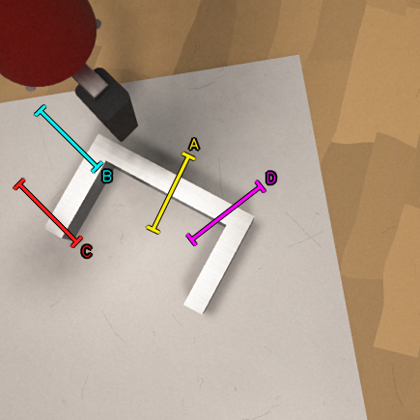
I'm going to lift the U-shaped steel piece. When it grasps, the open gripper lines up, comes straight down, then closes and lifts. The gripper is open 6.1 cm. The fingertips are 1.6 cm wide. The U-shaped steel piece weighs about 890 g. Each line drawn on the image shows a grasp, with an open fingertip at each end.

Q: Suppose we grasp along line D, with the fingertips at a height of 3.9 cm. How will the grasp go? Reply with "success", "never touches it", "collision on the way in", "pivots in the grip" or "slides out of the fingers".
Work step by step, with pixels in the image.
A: Open fingertips: [191, 239] and [260, 186]
Way in: clear.
Between the pads: nothing. They close 0.8 cm short of it.
Answer: never touches it
